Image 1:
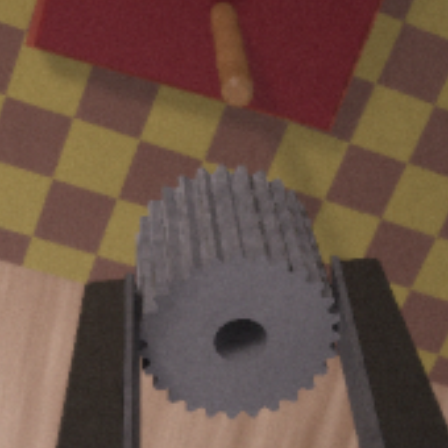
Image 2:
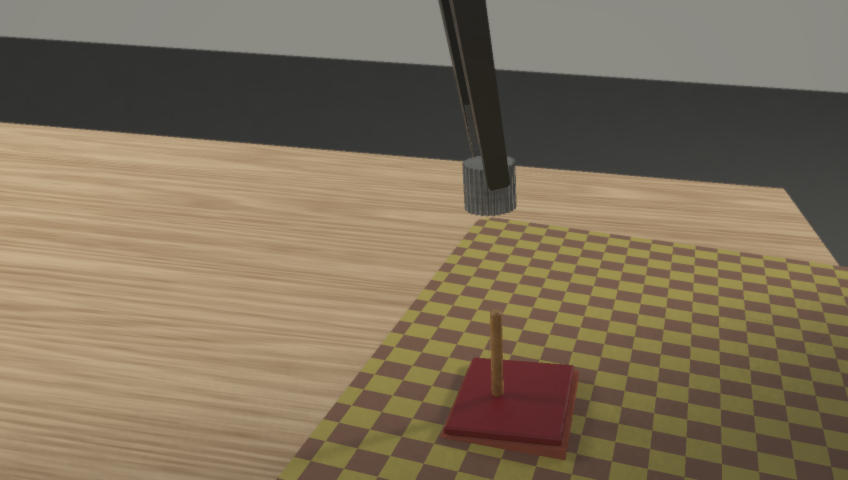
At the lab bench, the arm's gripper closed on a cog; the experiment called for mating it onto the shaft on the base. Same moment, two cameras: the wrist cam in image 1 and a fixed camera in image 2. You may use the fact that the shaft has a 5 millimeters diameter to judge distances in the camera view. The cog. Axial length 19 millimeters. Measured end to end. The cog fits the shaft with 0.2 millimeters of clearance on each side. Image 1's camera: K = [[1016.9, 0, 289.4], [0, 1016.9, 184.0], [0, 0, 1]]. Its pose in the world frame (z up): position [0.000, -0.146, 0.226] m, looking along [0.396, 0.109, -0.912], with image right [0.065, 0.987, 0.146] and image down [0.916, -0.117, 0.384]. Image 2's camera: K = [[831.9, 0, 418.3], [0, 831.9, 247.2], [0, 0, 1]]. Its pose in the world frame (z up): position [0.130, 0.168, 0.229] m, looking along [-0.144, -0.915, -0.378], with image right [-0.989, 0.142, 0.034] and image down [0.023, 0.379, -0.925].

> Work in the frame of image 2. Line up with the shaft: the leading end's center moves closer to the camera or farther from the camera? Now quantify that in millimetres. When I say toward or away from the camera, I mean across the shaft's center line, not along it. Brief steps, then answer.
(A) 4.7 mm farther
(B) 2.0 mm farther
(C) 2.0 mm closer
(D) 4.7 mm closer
Image 2: leading end at (490, 207), shaft at (495, 311)
Image 1: leading end at (224, 242), shaft at (238, 94)
Let g be the gap along the axis, d the offset away from image 2's camera, and s the offset to the right in image 2
s ≈ -1.2 mm
In image 2 it looks 41.7 mm out along the axis: 0.9 g + 0.43 d = 41.7
In image 1 it looks -4.8 mm across the axis (right is positive): -0.95 d + 0.3 s = -4.8
Solving: g = 44.1 mm, d = 4.7 mm
=> D
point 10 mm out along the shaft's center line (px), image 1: (242, 120)
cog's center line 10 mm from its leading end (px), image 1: (232, 290)
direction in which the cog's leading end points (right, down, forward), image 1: [-0.15, -0.48, 0.87]
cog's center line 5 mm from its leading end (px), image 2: (490, 195)
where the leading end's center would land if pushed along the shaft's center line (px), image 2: (492, 306)
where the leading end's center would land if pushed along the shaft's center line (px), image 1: (207, 98)
